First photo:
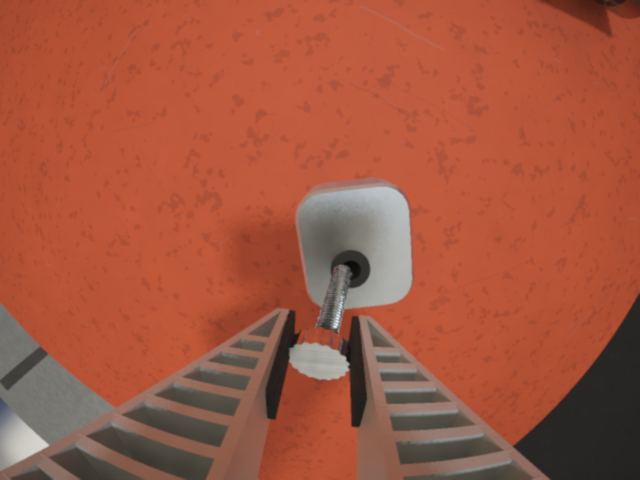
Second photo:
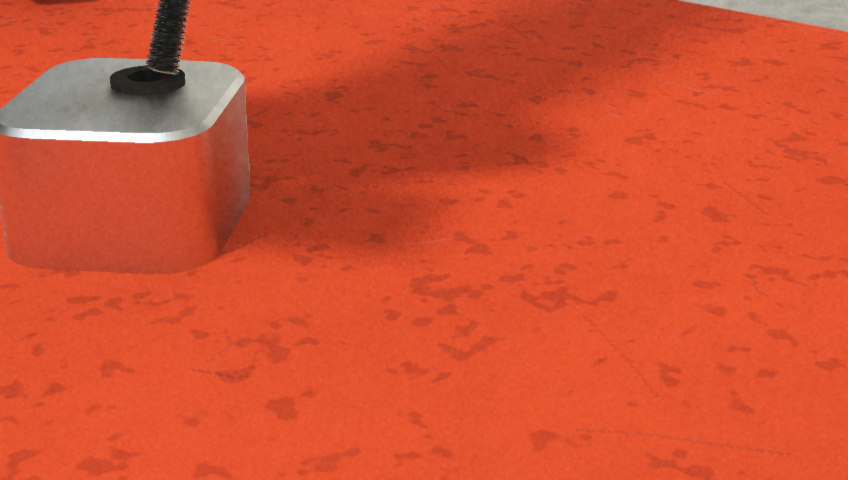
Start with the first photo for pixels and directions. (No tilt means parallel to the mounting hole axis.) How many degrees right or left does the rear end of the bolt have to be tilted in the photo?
10.8° right.

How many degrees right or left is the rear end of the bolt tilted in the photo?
10.8° left.

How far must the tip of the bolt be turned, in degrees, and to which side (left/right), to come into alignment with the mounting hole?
10.8 degrees, left

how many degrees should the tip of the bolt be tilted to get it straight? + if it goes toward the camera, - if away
-13.7°

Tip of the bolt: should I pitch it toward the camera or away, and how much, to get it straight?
Away, 13.7°

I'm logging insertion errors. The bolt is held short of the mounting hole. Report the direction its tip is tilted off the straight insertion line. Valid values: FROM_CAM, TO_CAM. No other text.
TO_CAM

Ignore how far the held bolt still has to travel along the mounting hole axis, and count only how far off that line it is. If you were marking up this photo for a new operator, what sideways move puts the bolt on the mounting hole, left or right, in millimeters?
Right, 3.4 mm

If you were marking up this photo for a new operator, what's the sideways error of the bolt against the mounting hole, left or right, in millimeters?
Left, 3.4 mm
